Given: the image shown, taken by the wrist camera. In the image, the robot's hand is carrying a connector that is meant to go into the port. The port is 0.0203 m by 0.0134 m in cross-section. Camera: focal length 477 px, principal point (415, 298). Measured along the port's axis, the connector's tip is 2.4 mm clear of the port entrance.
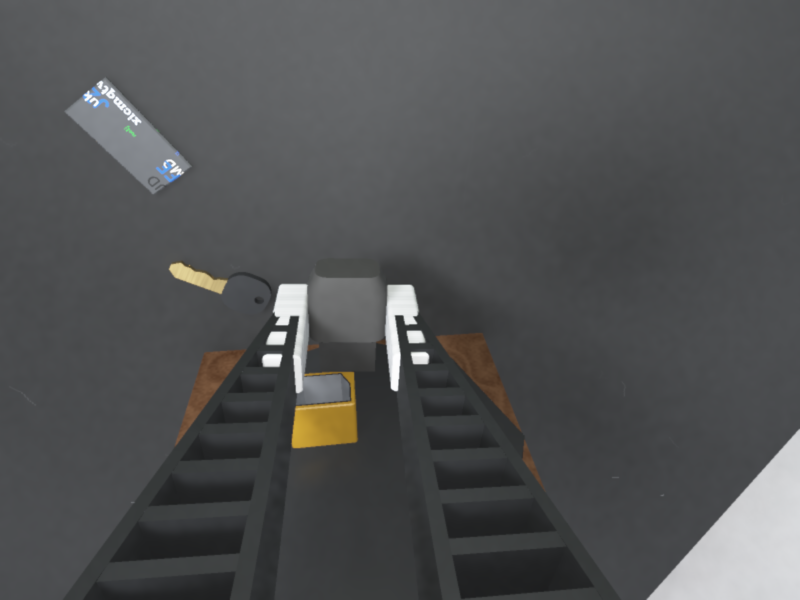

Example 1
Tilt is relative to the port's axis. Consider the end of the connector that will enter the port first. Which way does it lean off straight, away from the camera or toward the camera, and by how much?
Toward the camera, 3°

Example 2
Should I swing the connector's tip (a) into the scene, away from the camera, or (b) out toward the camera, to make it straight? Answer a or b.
a

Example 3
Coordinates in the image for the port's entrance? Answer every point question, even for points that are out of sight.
(320, 388)

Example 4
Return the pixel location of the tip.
(347, 360)

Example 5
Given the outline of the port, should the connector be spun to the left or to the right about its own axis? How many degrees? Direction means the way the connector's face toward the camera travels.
Right, 2 degrees

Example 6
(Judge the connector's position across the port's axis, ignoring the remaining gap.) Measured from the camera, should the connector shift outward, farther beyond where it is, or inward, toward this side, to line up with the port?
Inward

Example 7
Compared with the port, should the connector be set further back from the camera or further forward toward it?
Further forward

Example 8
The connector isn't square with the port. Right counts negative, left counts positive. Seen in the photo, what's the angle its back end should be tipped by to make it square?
3°

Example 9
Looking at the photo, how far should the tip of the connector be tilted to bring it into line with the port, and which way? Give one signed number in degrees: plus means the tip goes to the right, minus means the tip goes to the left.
3°

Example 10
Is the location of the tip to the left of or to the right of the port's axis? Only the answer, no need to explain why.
Right

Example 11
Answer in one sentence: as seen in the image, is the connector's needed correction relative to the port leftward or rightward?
Its needed correction is leftward.

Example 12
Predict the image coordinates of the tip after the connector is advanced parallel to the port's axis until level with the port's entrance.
(347, 365)

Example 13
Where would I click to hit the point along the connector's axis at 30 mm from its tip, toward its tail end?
(347, 293)
